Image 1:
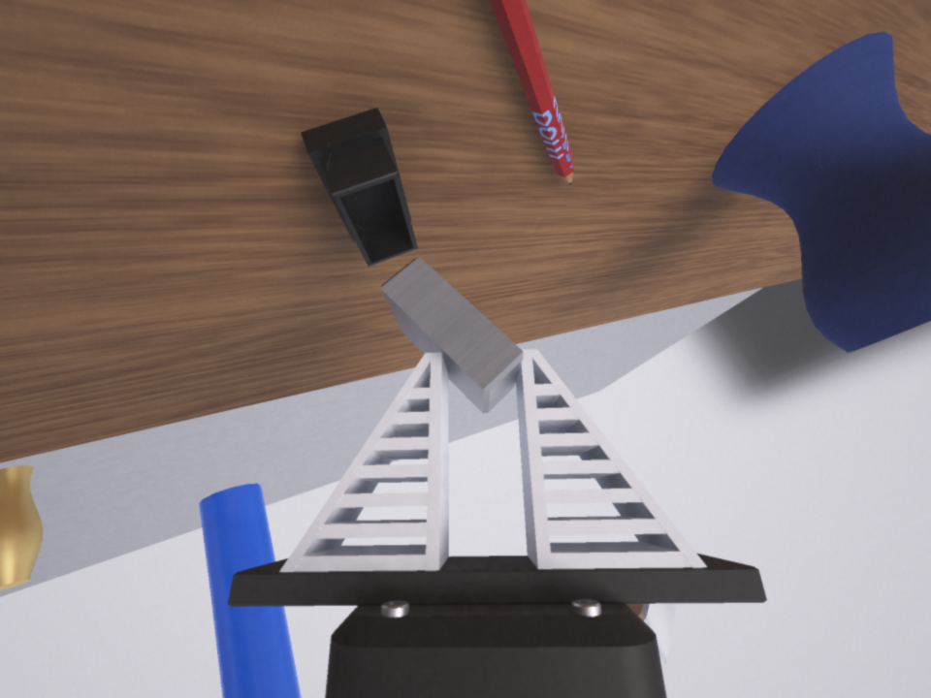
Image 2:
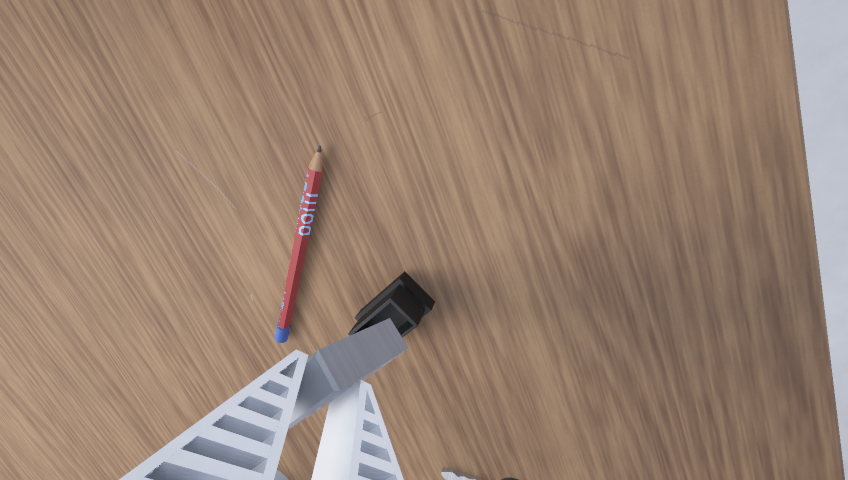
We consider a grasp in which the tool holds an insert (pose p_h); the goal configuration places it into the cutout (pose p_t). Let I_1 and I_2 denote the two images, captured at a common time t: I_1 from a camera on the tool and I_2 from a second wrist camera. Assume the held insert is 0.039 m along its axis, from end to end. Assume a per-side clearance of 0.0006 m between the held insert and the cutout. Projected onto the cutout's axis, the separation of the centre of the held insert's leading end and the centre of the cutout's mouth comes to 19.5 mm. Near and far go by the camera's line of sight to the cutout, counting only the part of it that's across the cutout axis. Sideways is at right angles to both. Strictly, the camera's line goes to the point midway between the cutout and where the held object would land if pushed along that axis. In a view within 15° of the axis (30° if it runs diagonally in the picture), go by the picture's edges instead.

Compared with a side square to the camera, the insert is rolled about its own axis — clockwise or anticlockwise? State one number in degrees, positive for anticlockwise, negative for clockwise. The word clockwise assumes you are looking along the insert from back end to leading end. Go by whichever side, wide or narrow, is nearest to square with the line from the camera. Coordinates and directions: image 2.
7

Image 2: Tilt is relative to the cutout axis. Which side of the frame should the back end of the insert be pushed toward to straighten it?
Right

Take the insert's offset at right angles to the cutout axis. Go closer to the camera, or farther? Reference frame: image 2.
Farther.

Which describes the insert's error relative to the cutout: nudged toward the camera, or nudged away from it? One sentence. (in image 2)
It's nudged toward the camera.

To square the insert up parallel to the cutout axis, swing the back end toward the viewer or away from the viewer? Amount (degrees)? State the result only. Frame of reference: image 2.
7 degrees away

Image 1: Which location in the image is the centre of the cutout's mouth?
(381, 225)

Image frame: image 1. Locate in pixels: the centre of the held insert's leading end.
(407, 295)

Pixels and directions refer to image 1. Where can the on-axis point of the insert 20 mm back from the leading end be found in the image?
(453, 340)

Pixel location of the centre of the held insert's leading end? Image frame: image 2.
(377, 349)

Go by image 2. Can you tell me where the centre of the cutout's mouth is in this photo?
(381, 330)

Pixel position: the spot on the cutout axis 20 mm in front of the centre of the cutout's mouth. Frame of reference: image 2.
(363, 359)

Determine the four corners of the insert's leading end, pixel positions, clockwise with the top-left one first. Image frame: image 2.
(351, 352), (391, 321), (406, 346), (365, 376)

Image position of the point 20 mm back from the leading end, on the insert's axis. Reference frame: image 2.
(343, 368)

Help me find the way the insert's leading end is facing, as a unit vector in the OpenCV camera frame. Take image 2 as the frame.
[0.49, -0.04, 0.87]

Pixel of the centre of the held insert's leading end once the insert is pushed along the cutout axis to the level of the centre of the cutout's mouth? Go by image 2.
(394, 321)

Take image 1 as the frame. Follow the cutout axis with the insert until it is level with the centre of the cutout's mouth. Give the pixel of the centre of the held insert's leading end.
(386, 244)
